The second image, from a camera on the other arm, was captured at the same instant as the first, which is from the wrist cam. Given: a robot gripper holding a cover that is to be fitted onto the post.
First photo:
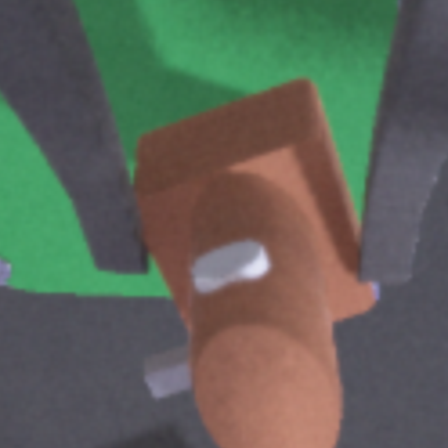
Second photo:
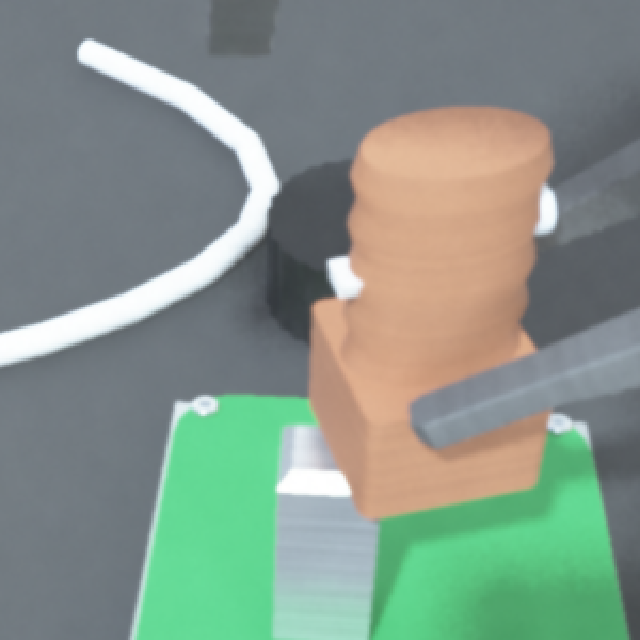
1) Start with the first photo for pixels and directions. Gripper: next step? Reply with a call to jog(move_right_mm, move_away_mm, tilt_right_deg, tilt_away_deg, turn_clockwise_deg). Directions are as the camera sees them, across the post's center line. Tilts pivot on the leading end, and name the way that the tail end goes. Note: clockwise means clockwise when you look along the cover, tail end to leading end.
jog(2.5, 12.4, -6, 0, 19)
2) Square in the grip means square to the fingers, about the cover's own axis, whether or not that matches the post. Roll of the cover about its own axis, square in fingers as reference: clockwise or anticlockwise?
Anticlockwise
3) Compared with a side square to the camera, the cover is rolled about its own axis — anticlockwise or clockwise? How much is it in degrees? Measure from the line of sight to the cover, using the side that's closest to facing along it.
16° anticlockwise
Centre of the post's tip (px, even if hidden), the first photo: (262, 261)
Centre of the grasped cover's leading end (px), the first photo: (253, 190)
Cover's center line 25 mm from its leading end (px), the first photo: (260, 284)
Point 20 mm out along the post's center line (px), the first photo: (254, 336)
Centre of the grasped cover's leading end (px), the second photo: (418, 440)
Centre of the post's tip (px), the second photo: (331, 449)
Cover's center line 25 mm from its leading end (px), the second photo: (435, 306)
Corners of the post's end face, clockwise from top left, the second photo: (295, 425), (368, 428), (368, 475), (292, 471)
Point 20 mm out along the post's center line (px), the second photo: (338, 337)
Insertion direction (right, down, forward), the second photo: [0.03, 0.78, 0.62]
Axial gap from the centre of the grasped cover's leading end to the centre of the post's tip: 1.7 mm
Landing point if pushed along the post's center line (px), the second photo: (417, 449)
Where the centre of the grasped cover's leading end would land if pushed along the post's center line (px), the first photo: (254, 184)
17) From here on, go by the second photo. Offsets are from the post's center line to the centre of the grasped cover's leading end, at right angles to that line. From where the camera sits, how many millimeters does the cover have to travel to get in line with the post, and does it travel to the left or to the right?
12.6 mm, to the left
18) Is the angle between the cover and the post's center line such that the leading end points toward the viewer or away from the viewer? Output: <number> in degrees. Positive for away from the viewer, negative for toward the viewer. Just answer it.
6
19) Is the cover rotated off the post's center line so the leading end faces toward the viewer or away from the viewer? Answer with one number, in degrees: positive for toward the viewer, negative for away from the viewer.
-6
